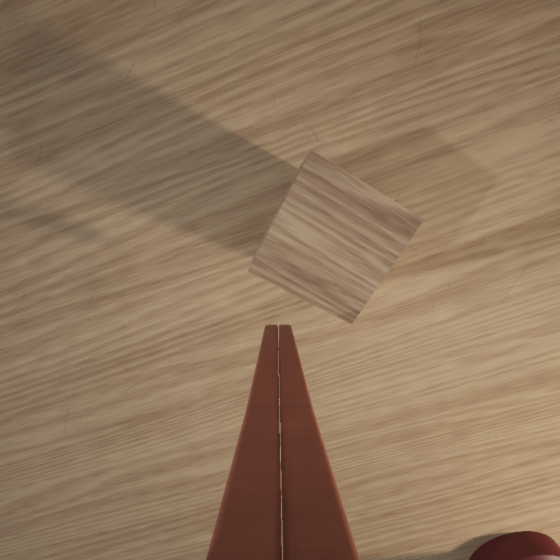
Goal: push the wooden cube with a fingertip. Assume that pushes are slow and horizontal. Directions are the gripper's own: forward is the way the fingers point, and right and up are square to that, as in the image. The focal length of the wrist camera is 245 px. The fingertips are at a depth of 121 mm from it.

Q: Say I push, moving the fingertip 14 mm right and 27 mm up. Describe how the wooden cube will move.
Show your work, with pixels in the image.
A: The push goes from [278, 328] to [308, 276].
In the image, it goes mostly up.
The center of mass is at [322, 237]. Projected to the push's height, it's at [328, 242].
The push's line passes through the center of mass.
Pushing up, through the center of mass, slides it with almost no turn.
Answer: It slides along with almost no turn.

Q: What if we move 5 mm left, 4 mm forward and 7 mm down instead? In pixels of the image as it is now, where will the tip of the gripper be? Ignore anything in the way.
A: [269, 337]

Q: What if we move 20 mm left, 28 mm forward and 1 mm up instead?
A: [245, 304]
